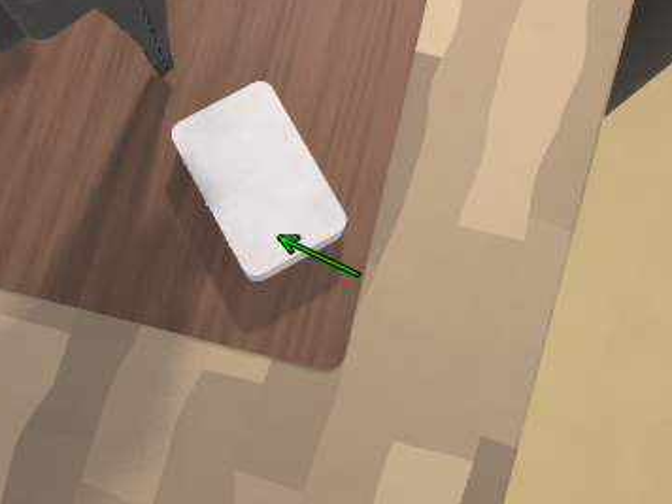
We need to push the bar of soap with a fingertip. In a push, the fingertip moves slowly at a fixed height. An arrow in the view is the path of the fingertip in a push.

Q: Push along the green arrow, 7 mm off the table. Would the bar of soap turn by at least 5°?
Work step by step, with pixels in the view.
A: The push goes from [357, 274] to [280, 238].
In the view, it goes mostly left.
The center of mass is at [258, 182].
The push's line passes below the center of mass.
Pushing left, below the center of mass, turns it clockwise.
Answer: Yes
